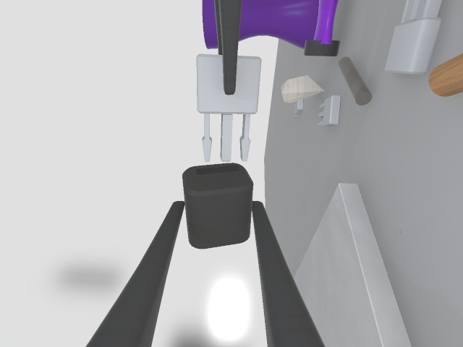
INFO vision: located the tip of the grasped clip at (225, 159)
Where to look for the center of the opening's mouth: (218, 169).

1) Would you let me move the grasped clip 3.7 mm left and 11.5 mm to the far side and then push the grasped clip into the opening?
No. Swing the grasped clip's tail end 6° to the near side, pivoting on its leading end. Twist it 5° counterclockwise, as seen from its tail end. Then make that move, and guide it straight in.
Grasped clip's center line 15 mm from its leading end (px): (226, 128)
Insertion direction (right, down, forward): [-0.01, 0.87, 0.50]
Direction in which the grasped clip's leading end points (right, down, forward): [-0.04, 0.92, 0.40]
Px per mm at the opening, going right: 1.9
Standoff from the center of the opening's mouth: 11.8 mm
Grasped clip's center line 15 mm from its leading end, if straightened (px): (225, 129)
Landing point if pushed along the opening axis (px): (225, 180)
